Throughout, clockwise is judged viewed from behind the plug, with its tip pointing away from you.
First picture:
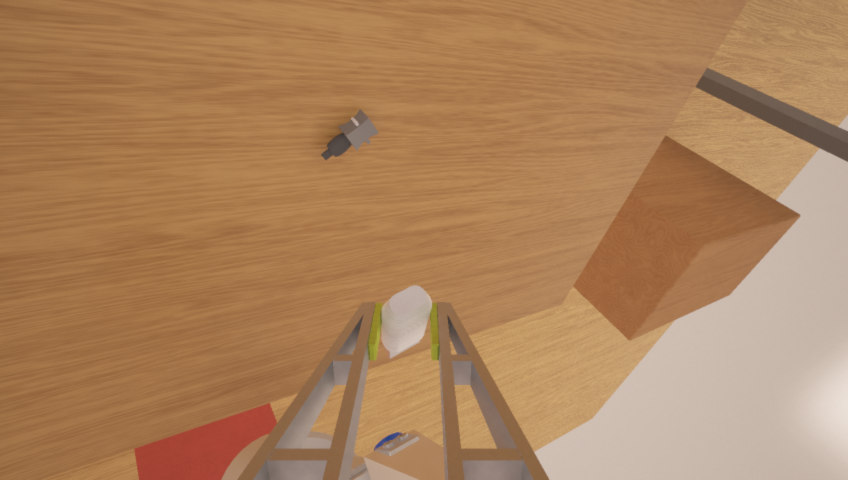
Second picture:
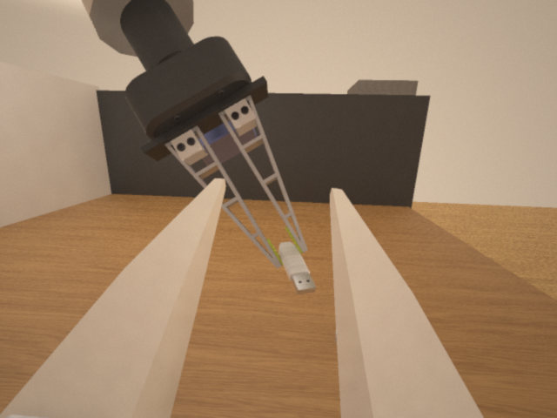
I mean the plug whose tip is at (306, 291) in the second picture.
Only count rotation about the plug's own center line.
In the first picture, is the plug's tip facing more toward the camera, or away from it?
away

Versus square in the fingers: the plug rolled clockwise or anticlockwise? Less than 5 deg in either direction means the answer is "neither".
anticlockwise
